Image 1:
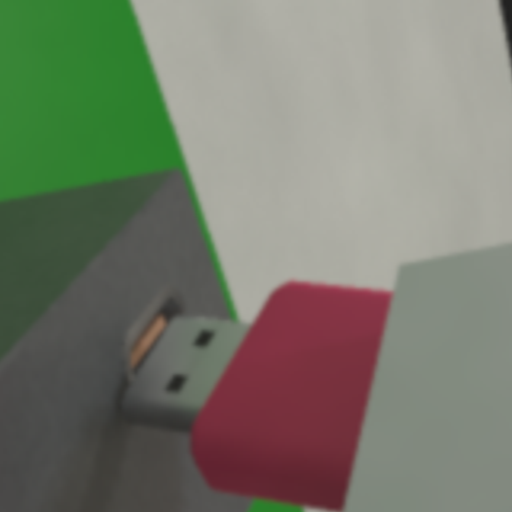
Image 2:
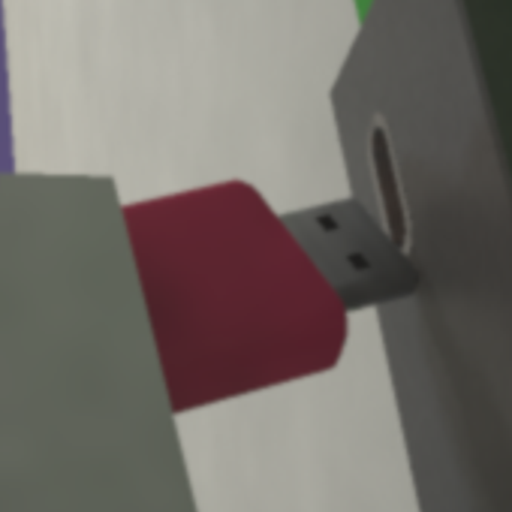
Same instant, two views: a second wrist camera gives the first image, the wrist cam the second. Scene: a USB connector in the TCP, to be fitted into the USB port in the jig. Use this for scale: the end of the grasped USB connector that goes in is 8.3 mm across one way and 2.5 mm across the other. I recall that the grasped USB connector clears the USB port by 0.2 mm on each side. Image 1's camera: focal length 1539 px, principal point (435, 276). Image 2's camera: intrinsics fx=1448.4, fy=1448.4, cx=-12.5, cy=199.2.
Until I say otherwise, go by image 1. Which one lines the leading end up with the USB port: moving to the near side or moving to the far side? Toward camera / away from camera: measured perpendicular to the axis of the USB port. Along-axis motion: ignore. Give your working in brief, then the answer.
Image 1: leading end at (153, 368), USB port at (157, 340)
Image 2: leading end at (382, 244), USB port at (389, 187)
Let g be the gap along the axis, d the offset away from image 1's camera, and s the offset downward in image 1
s ≈ 1.7 mm
In image 1 it looks -0.5 mm out along the axis: 0.9 g + 0.44 d = -0.5
In image 2 it looks 3.6 mm across the axis (down is positive): -1.0 d - 0.04 s = 3.6
Solving: g = 1.2 mm, d = -3.7 mm
So: far side
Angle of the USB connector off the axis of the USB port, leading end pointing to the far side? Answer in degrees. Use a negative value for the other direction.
10
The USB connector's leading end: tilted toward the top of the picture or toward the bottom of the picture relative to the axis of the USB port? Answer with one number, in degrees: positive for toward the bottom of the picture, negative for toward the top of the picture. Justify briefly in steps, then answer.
Leading end at (153, 368)
10 mm back along its center line: (291, 387)
If it were straight, that would be at (302, 345)
The difference has a component of 39.2 px toward the bottom of the picture
At about 16.72 px/mm, that's 39.2 / 16.72 = 2.3 mm
Its back end leans asin(2.3 / 10) = 13° that way, so its leading end points toward the top of the picture
So: -13
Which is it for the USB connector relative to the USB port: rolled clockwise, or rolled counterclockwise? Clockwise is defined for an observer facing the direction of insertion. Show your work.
Across its leading end, its midline runs from (121, 418) to (183, 320)
Matched to the USB port, that would run from (114, 400) to (189, 337)
So it's rolled about 20° counterclockwise
So: counterclockwise
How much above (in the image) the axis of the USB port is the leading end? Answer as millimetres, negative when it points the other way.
-1.7
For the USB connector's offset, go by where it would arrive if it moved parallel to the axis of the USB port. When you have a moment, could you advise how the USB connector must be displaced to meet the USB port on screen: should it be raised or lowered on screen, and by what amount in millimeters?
Raised, 1.7 mm
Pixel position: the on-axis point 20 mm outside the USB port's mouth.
(452, 295)
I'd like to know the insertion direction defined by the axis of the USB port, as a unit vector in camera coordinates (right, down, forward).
[-0.95, 0.15, 0.27]
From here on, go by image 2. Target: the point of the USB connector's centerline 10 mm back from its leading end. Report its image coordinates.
(246, 280)
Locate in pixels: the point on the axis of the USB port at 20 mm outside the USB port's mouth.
(85, 203)
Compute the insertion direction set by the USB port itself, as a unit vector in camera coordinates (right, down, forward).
[1.00, -0.05, 0.07]
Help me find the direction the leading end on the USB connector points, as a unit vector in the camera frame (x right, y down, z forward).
[0.93, -0.21, 0.31]
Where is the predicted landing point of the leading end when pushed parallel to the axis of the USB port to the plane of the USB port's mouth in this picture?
(402, 243)
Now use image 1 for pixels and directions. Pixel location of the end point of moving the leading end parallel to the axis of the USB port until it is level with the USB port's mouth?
(135, 370)
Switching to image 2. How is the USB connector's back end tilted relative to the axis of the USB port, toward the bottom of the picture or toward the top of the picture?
down
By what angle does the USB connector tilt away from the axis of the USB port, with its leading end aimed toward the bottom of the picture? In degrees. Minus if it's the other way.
-10
